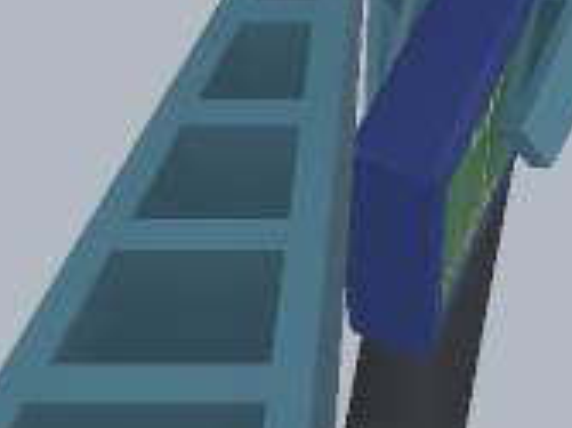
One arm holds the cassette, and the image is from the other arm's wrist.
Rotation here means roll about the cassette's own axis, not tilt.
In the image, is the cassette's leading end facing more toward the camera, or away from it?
toward
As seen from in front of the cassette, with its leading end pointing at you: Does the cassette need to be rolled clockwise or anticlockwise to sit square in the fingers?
anticlockwise
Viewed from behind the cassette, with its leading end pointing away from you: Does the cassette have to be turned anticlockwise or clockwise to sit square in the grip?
clockwise
